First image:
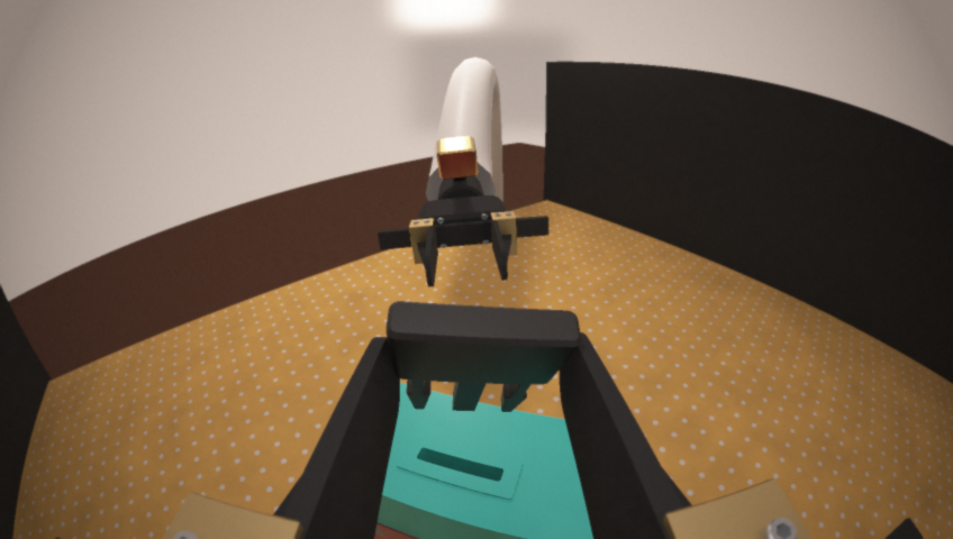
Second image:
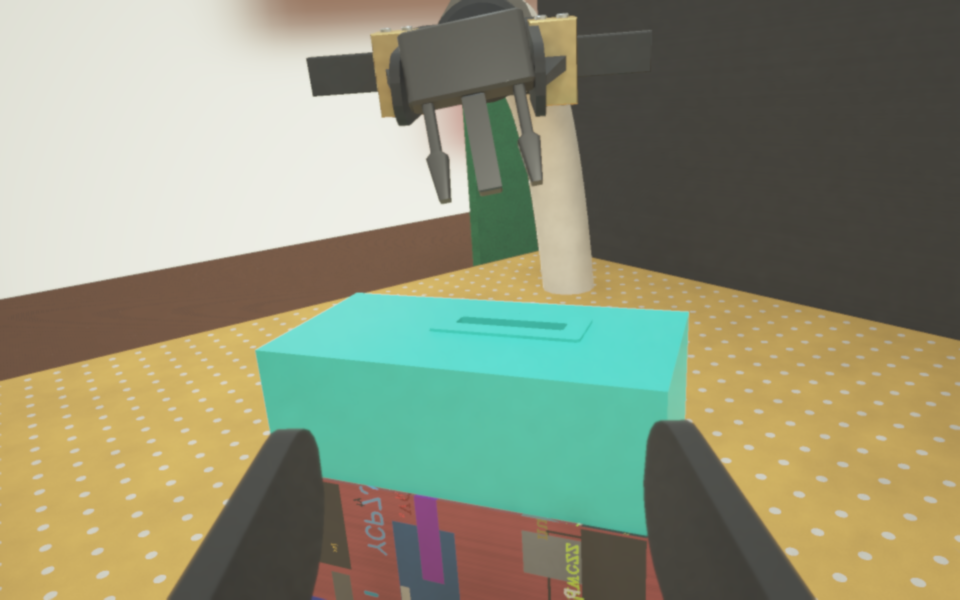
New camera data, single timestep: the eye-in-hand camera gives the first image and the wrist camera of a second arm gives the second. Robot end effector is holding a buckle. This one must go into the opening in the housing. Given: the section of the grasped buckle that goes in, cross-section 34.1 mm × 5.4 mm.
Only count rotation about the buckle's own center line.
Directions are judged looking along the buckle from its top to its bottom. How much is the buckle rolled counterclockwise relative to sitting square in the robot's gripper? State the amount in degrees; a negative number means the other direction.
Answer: -1
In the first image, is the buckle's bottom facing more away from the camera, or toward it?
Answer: away
